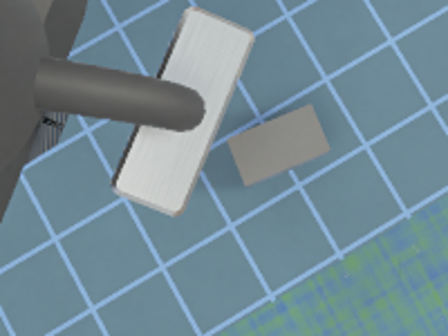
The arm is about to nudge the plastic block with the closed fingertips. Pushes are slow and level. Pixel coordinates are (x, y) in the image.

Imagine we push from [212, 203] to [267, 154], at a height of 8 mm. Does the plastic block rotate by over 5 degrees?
No.
